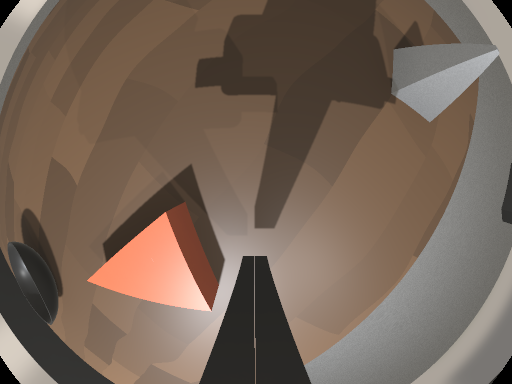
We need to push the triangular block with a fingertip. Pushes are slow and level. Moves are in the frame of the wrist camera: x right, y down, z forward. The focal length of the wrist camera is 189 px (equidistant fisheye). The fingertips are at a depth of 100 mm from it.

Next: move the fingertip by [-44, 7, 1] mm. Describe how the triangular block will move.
It slides along with almost no turn.
